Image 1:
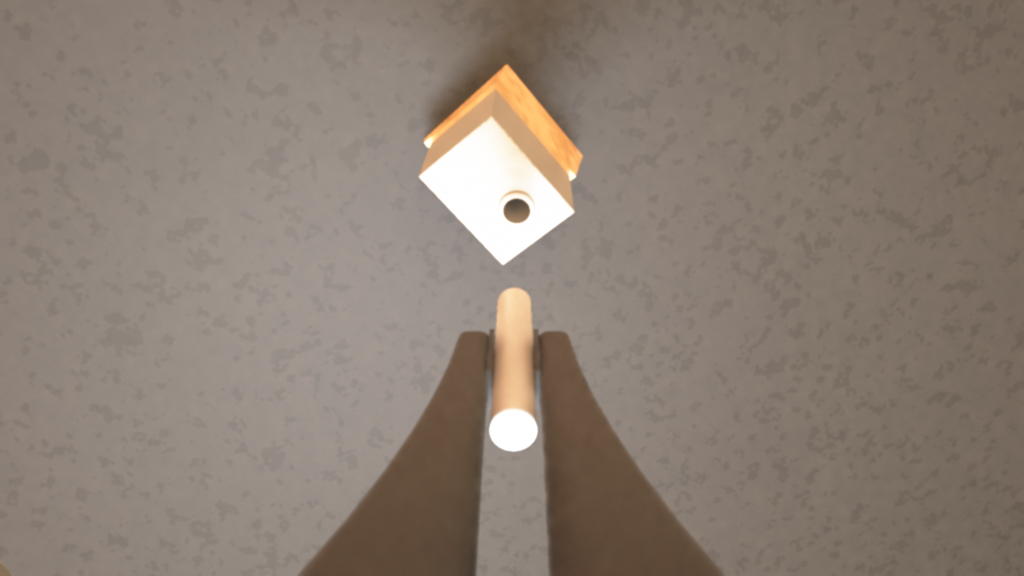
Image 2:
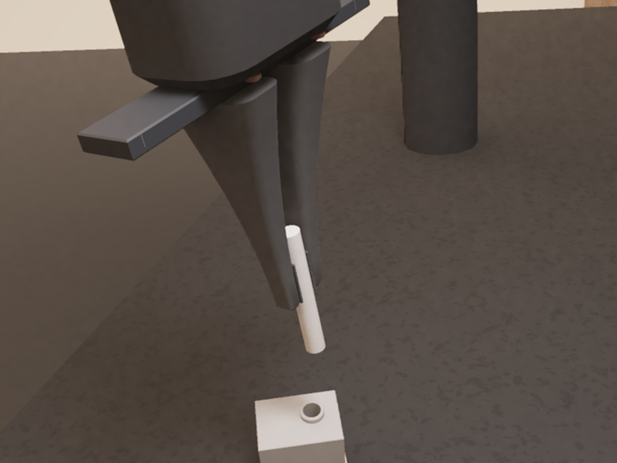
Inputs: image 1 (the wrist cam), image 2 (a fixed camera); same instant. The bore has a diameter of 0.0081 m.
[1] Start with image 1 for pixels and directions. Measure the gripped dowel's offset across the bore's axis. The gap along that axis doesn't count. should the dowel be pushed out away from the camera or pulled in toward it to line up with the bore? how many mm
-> pulled in toward the camera, 5.2 mm

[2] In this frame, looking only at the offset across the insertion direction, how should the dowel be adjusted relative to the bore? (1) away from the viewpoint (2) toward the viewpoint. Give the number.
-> 2

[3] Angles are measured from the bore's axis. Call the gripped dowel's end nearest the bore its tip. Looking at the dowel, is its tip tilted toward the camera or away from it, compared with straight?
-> away
